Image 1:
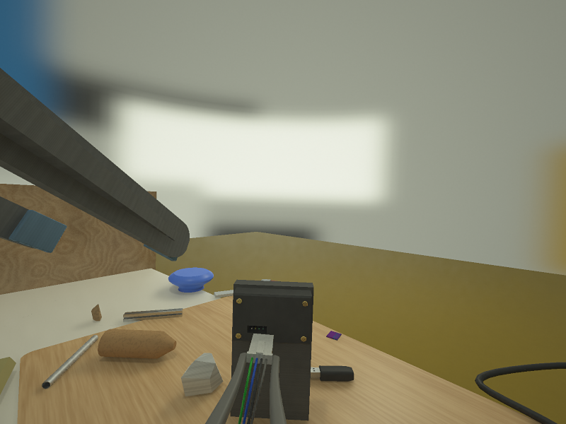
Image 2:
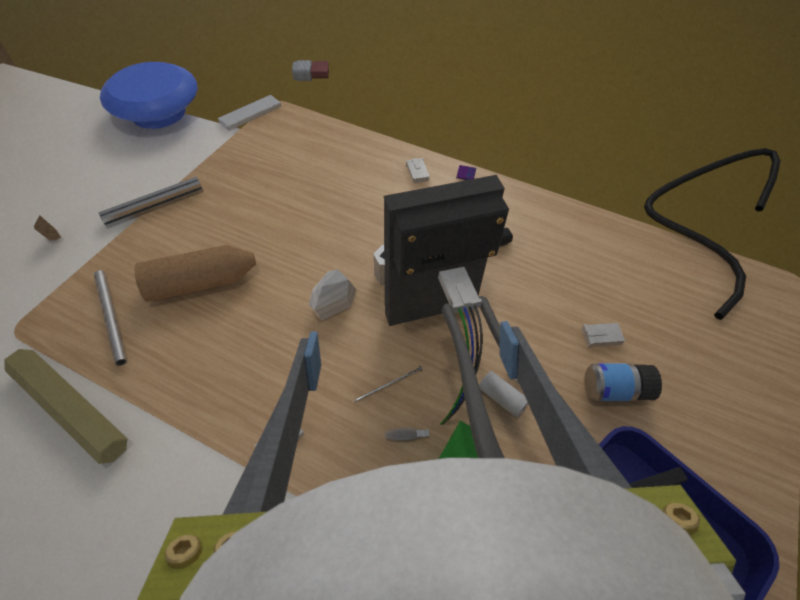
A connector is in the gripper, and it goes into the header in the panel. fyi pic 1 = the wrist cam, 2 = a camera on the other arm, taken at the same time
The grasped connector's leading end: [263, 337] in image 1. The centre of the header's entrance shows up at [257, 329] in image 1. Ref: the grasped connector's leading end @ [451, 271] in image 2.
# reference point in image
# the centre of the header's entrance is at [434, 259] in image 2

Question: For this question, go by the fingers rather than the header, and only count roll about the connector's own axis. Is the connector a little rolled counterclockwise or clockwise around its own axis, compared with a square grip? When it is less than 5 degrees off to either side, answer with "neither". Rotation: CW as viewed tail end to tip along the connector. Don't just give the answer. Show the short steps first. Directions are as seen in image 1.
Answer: Across its tip, its midline runs from [253, 336] to [273, 338]
Square in the fingers, that would run from [253, 336] to [273, 338]
So it's rolled about 0°
Answer: neither

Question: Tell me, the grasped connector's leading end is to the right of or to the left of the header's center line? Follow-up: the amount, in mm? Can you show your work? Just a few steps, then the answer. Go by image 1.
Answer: Tip at [263, 337], header at [257, 329]
Gap along the axis ≈ 11.7 mm
Pushed straight in, it lands at [264, 329]
Its miss has a component of 7.7 px right
Scale that way ≈ 1.27 px/mm
Offset = 7.7 / 1.27 = 6.1 mm
Answer: right, 6.1 mm
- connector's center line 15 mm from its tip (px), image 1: [261, 349]
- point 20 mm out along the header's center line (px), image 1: [253, 343]
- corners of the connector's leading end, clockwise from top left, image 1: [253, 333], [273, 334], [273, 342], [253, 340]
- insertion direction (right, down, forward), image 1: [0.03, -0.04, 1.00]
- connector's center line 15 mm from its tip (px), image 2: [460, 292]
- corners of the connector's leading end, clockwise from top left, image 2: [439, 271], [464, 266], [462, 272], [438, 277]
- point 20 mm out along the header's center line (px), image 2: [445, 285]
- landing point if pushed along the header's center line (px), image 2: [444, 256]
